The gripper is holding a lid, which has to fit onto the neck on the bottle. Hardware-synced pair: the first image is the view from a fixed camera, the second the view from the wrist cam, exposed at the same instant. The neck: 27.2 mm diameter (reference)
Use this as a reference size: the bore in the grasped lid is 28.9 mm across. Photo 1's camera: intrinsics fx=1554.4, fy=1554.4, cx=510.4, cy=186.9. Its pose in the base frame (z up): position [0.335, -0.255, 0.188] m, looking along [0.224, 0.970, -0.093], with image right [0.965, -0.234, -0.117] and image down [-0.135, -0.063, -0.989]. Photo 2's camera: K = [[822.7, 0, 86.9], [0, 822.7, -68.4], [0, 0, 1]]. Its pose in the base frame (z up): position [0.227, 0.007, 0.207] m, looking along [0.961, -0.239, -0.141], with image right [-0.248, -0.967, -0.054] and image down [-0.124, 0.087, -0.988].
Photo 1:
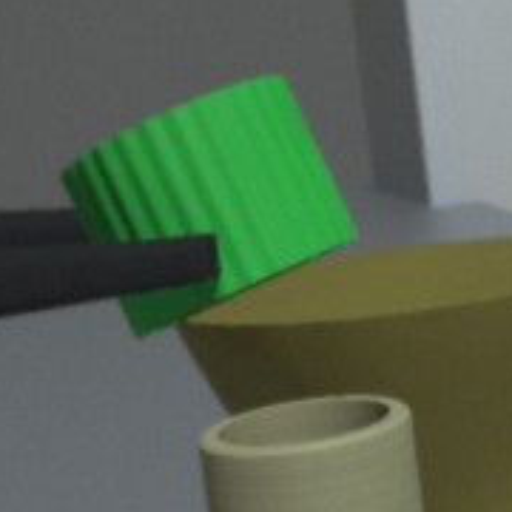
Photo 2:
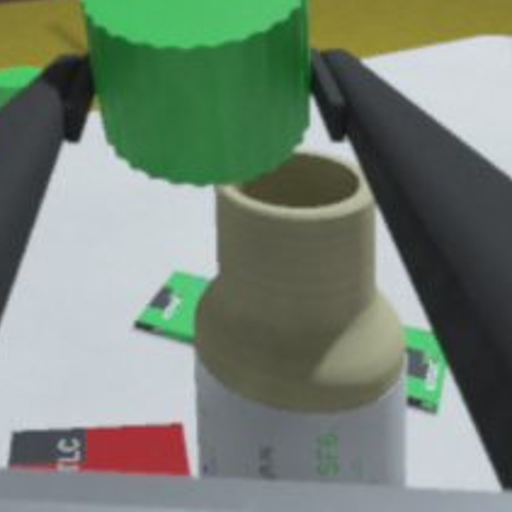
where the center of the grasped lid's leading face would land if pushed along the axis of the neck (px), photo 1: [264, 399]
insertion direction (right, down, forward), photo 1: [0.12, 0.99, 0.09]
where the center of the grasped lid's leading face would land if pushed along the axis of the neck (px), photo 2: [207, 204]
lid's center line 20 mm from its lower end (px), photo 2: [194, 7]
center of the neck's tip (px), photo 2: [293, 178]
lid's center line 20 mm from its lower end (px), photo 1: [187, 156]
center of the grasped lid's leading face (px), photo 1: [249, 287]

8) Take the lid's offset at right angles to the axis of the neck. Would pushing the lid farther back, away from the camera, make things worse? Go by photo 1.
Yes

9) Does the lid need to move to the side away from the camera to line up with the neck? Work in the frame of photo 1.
No

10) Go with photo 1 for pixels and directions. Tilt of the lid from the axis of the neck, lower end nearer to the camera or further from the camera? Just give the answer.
nearer

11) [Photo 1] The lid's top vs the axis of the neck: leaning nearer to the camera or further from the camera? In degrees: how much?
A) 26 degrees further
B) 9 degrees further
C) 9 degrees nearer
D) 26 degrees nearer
B

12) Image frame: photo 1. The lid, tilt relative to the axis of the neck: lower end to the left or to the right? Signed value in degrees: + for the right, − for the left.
17

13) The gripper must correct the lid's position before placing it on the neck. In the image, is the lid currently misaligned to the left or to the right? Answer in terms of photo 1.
To the left
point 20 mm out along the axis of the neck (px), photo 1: [284, 268]
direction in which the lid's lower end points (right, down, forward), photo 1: [0.43, 0.90, -0.01]
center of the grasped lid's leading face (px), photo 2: [204, 111]
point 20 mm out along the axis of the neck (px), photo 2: [290, 66]
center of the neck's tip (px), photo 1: [304, 421]

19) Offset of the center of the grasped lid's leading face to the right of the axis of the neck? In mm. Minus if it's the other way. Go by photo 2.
-14.3

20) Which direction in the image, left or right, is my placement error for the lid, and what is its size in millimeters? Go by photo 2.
Left, 14.3 mm
